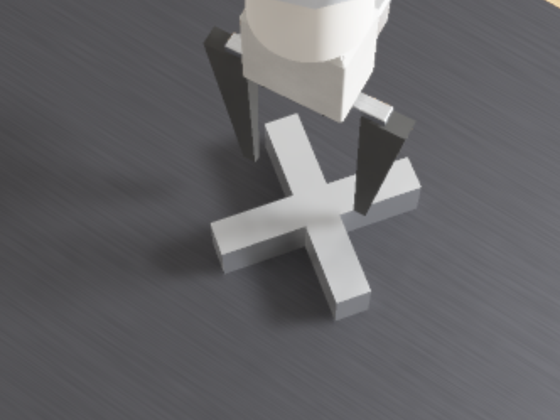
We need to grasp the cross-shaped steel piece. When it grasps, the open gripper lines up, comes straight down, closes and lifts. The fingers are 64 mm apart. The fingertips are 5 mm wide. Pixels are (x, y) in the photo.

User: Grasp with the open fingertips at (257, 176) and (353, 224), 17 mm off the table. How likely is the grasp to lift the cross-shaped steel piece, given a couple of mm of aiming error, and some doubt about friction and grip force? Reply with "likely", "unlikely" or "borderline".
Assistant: borderline
